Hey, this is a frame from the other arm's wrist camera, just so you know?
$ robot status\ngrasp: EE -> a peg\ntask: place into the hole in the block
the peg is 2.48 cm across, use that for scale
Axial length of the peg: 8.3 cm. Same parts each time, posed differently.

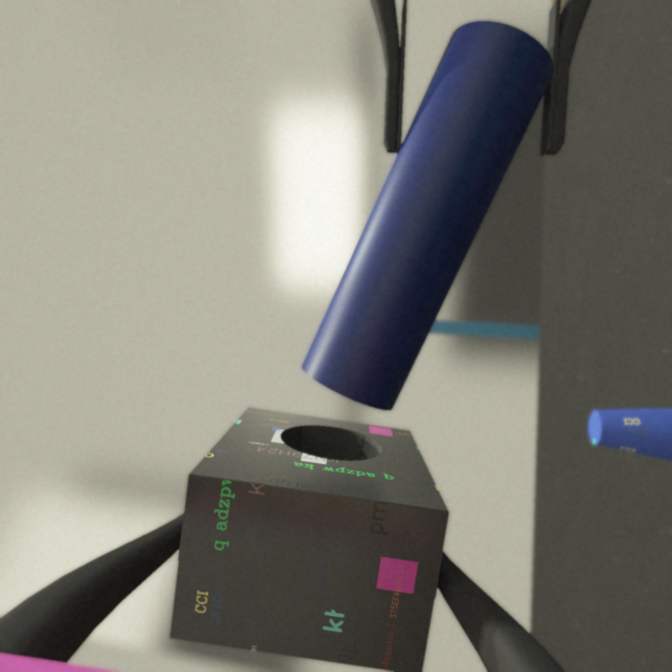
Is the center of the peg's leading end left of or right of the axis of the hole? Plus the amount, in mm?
2 mm right
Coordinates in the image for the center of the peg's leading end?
(347, 386)
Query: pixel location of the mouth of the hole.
(331, 441)

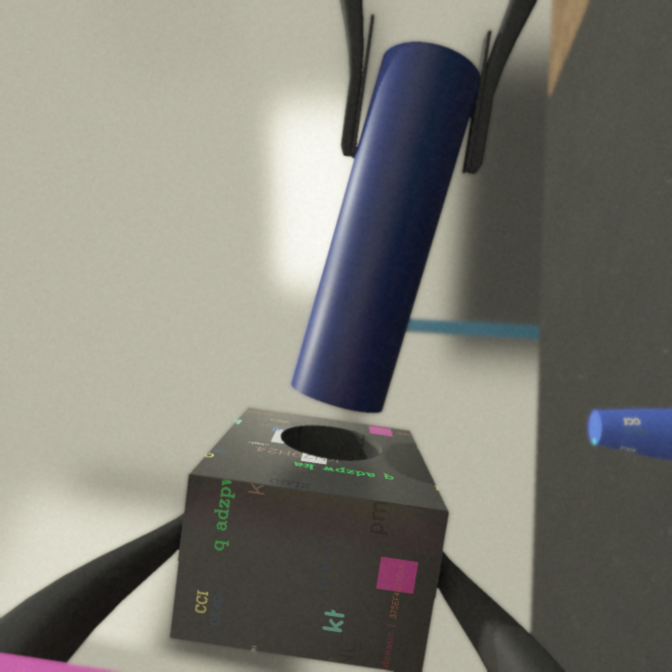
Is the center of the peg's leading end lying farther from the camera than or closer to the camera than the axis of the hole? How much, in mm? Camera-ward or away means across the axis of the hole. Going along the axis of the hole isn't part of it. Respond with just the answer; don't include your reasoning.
5 mm farther
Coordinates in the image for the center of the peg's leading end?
(336, 396)
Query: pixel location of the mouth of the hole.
(331, 441)

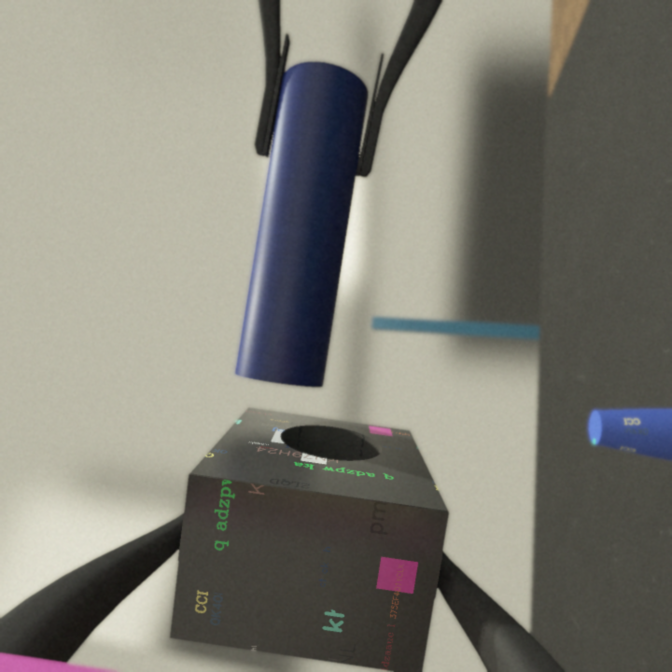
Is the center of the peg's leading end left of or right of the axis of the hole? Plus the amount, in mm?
16 mm left
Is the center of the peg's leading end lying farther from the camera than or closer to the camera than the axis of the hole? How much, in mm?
15 mm farther
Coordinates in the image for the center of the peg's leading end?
(279, 380)
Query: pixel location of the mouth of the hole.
(331, 441)

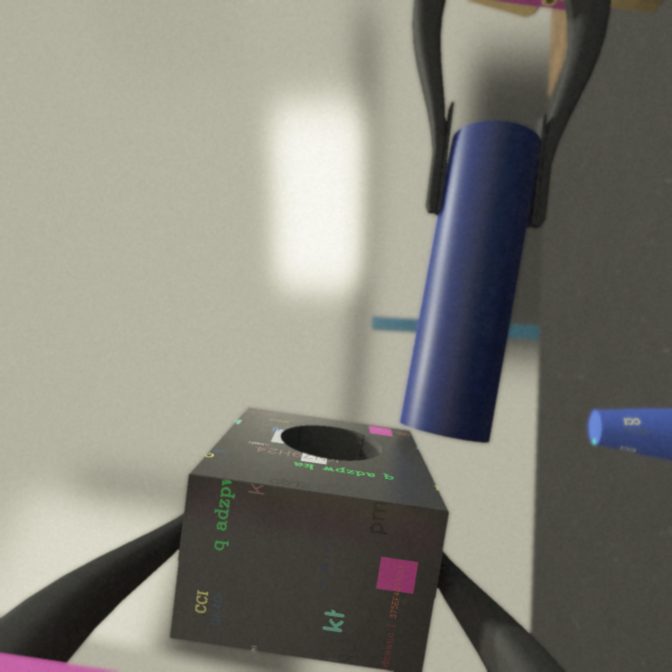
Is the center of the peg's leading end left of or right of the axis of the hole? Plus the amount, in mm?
28 mm right
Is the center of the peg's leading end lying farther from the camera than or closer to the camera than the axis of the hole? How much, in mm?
18 mm farther
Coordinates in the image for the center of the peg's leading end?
(443, 431)
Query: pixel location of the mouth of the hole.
(331, 441)

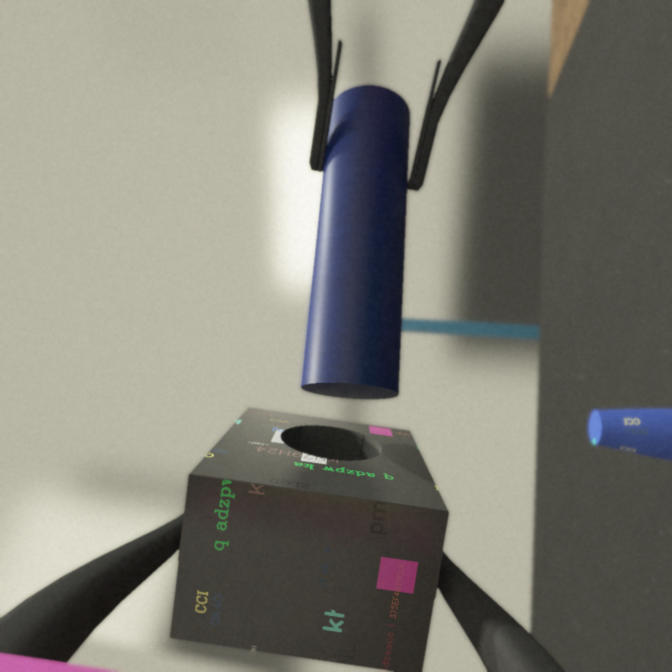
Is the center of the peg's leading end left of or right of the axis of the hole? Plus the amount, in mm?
3 mm right
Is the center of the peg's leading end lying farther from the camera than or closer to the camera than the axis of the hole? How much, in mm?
2 mm farther
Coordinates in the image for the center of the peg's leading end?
(349, 391)
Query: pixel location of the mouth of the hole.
(331, 441)

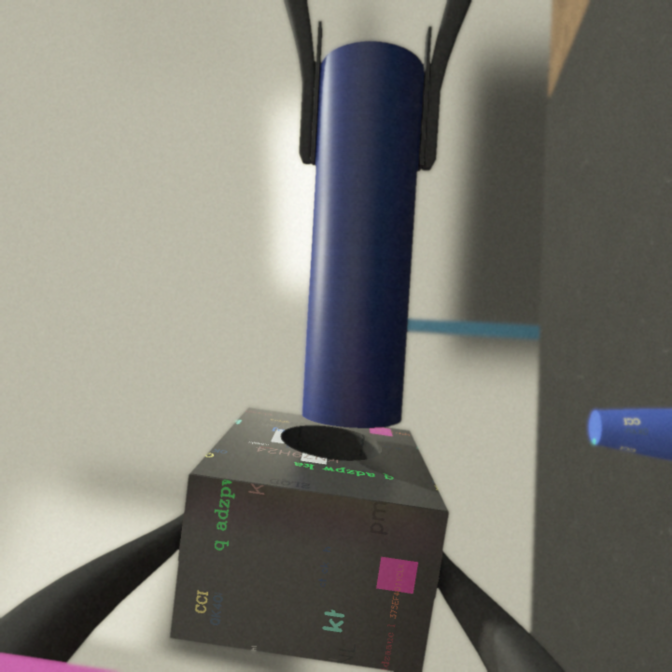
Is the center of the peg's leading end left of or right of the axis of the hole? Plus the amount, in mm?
4 mm right
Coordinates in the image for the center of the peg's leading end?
(351, 415)
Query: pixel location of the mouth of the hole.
(331, 441)

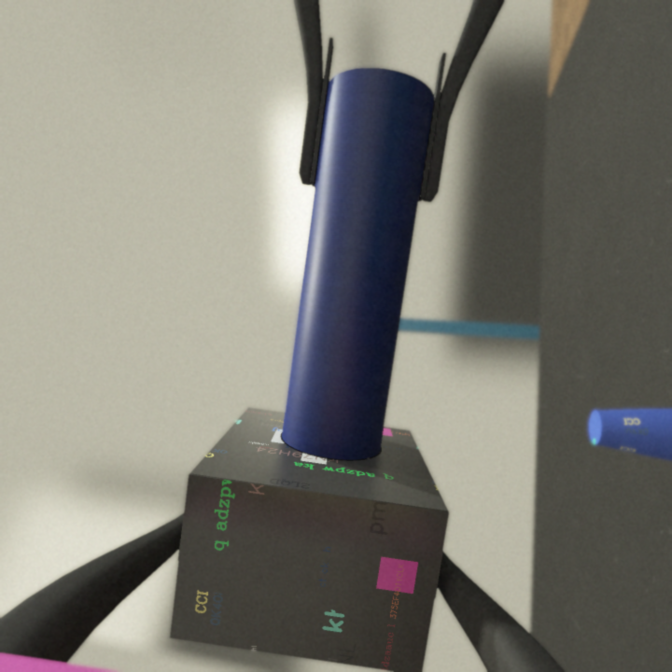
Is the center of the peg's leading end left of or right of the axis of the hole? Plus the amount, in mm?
0 mm
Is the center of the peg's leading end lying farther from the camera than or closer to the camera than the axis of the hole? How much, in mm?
0 mm
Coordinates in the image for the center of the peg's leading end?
(331, 440)
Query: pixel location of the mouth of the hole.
(331, 441)
